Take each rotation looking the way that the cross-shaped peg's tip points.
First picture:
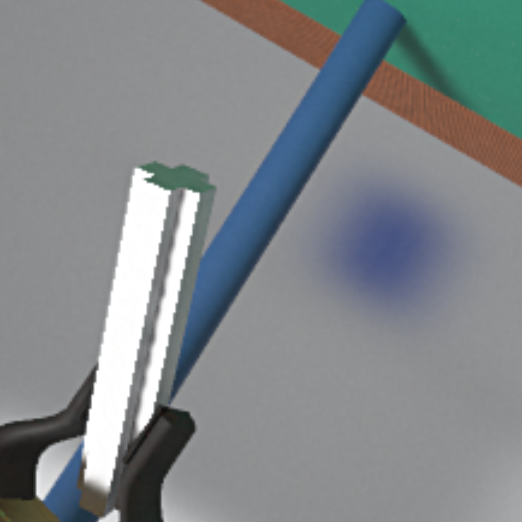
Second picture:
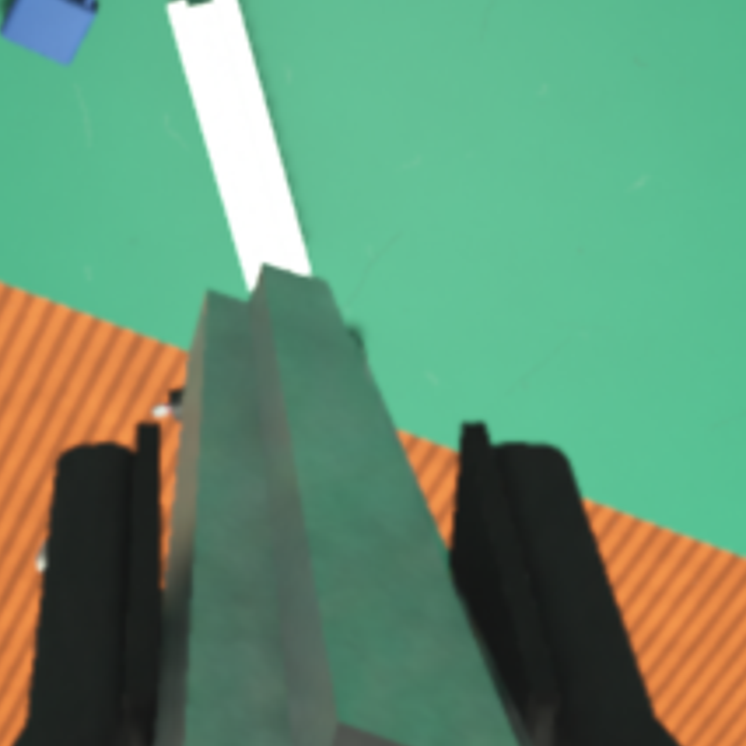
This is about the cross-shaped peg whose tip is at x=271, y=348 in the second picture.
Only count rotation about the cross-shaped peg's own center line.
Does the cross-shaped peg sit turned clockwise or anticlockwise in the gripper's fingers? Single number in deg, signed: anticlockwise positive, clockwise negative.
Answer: -17
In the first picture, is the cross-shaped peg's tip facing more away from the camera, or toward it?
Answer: Toward
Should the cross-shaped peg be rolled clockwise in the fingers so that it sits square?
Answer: No
